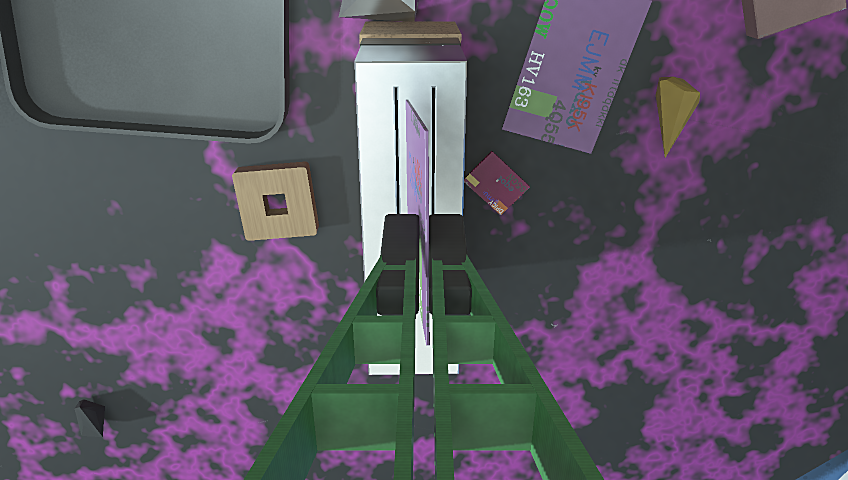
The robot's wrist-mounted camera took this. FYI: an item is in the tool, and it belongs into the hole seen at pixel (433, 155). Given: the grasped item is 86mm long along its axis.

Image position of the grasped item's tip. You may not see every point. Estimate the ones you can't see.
(407, 174)
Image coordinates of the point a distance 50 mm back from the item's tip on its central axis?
(417, 207)
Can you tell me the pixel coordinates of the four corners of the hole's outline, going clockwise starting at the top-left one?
(432, 90), (435, 90), (434, 214), (431, 214)
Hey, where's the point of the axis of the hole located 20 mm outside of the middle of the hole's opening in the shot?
(435, 171)
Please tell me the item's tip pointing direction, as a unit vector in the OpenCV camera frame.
[-0.08, -0.29, 0.95]
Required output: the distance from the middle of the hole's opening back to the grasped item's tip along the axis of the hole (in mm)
26.9 mm
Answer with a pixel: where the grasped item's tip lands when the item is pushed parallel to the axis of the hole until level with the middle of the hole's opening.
(408, 152)
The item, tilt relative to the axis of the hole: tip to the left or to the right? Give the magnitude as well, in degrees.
left, 4 degrees
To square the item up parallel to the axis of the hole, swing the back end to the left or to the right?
left
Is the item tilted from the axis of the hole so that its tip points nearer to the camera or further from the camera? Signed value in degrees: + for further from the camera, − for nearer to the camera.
8
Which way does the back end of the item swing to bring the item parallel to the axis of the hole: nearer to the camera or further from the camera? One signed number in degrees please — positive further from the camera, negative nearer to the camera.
8
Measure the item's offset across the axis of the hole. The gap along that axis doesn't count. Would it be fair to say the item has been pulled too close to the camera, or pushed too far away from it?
pulled
